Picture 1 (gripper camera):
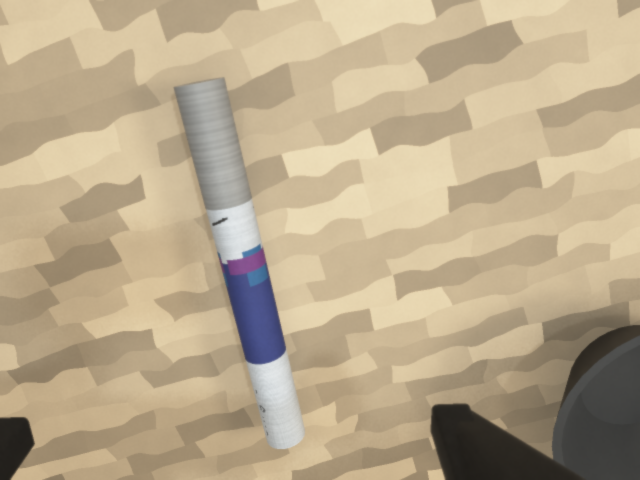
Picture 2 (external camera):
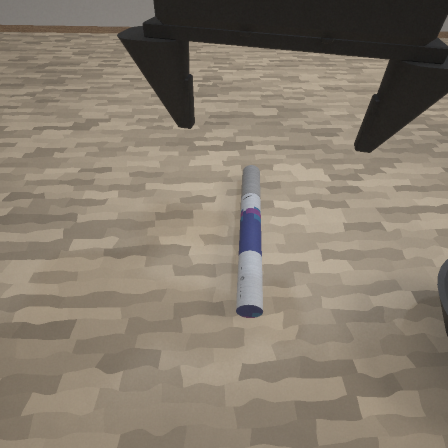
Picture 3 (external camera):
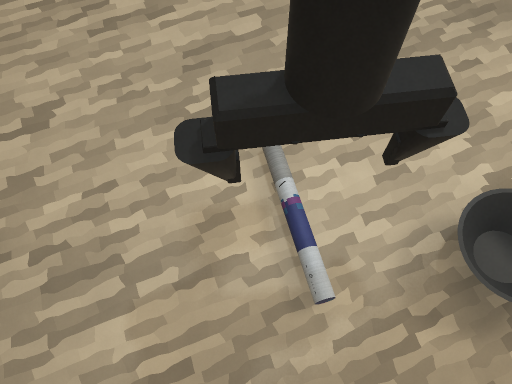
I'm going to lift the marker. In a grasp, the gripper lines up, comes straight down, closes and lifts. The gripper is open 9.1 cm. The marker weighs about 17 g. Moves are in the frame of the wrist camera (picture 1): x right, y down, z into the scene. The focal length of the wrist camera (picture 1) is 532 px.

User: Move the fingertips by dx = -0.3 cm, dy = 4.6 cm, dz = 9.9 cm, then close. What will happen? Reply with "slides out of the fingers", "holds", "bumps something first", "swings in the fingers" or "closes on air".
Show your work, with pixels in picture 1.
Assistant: Open fingertips: [154, 456] and [374, 449]
Their height above the table: 0.7 cm
Way in: clear.
Between the pads: nothing. They close 0.6 cm to the side of it.
Answer: closes on air

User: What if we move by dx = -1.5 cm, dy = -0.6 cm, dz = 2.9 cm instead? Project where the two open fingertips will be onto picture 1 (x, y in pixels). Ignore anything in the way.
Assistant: [33, 374] and [355, 364]

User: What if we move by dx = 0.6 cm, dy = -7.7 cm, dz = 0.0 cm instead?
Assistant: [58, 95] and [456, 83]

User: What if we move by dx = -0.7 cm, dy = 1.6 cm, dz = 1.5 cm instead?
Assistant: [36, 469] and [389, 458]
